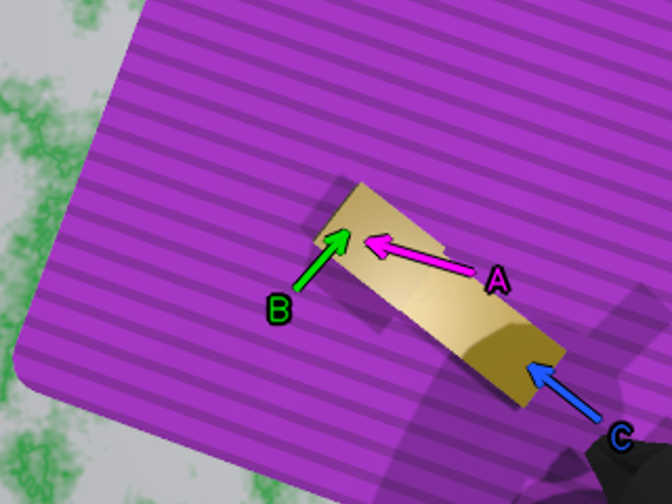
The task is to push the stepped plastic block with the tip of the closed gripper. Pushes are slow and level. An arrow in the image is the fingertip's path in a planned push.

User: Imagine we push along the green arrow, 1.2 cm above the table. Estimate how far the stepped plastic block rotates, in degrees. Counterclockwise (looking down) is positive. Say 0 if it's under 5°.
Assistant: -18
